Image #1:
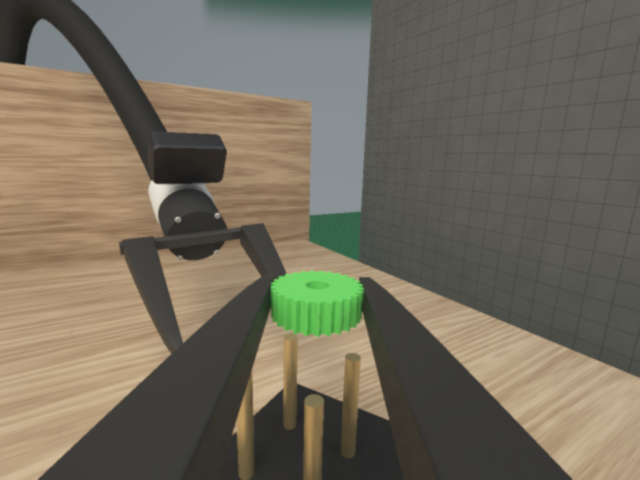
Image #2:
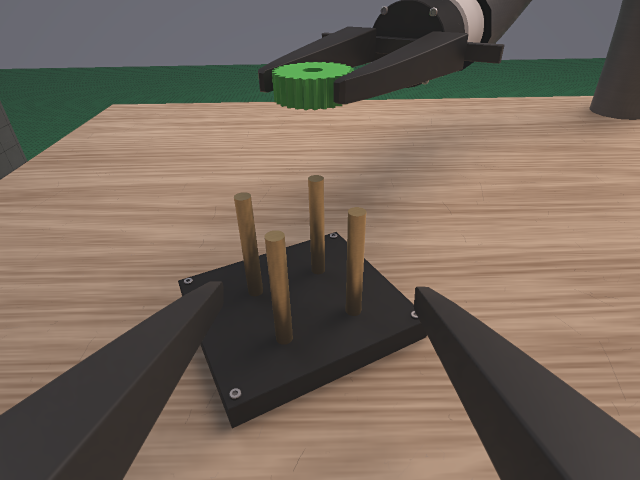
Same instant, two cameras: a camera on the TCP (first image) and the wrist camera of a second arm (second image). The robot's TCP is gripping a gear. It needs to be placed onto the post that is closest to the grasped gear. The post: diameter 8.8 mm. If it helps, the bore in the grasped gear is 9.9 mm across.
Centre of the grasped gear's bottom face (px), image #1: [316, 314]
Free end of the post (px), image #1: [314, 400]
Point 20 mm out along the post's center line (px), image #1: [315, 361]
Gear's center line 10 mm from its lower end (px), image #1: [317, 292]
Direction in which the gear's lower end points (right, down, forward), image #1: [-0.03, 0.97, 0.23]
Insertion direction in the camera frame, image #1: [-0.03, 0.97, 0.23]
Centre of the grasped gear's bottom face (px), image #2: [313, 98]
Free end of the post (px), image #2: [315, 178]
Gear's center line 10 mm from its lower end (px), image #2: [313, 77]
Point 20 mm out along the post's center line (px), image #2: [314, 143]
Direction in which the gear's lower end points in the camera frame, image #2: [0.02, 0.83, 0.56]
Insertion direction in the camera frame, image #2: [0.01, 0.83, 0.56]
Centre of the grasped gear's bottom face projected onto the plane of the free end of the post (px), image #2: [315, 178]
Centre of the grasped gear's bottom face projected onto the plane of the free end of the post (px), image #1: [314, 400]
